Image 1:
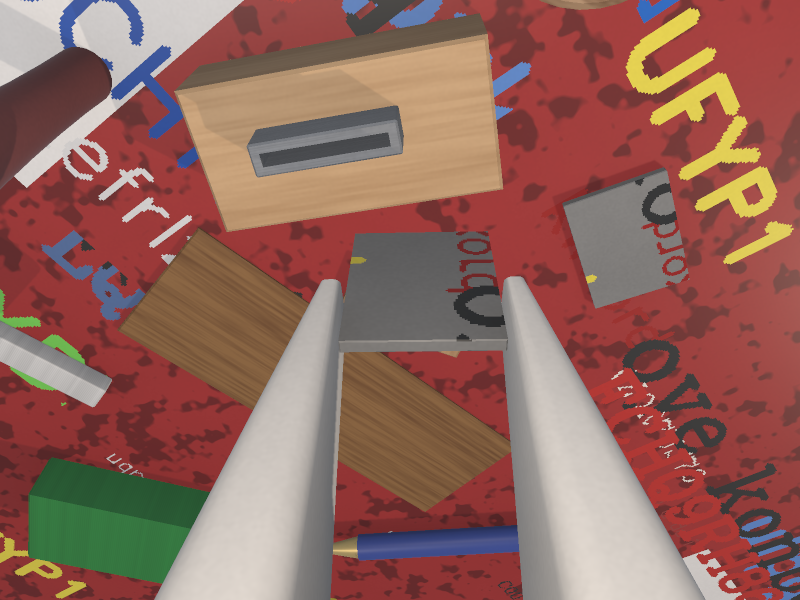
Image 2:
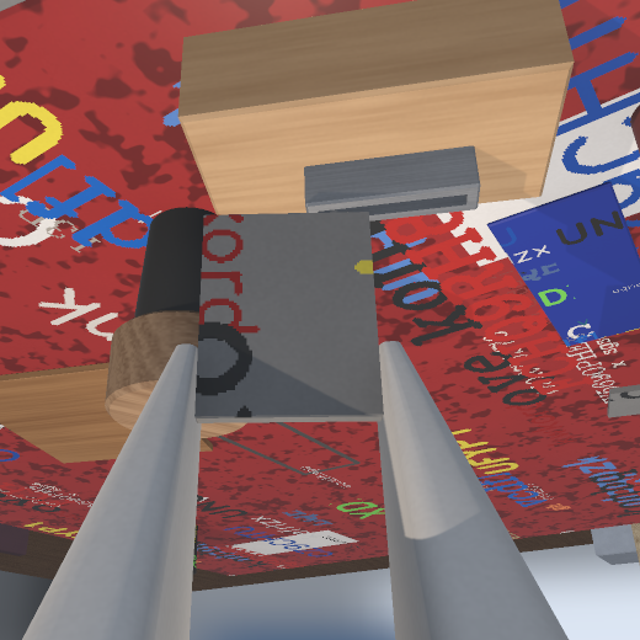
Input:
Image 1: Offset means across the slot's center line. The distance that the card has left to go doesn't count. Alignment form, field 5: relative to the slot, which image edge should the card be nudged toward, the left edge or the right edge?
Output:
Left edge
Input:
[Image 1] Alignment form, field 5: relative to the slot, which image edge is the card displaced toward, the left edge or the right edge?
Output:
Right edge
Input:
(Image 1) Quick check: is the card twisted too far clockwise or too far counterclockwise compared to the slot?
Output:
clockwise
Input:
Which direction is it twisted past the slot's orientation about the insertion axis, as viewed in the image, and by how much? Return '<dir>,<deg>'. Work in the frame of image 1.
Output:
clockwise,9
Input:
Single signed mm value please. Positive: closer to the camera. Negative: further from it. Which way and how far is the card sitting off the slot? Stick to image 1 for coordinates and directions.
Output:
-9
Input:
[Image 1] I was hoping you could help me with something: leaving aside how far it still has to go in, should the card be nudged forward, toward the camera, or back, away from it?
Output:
forward
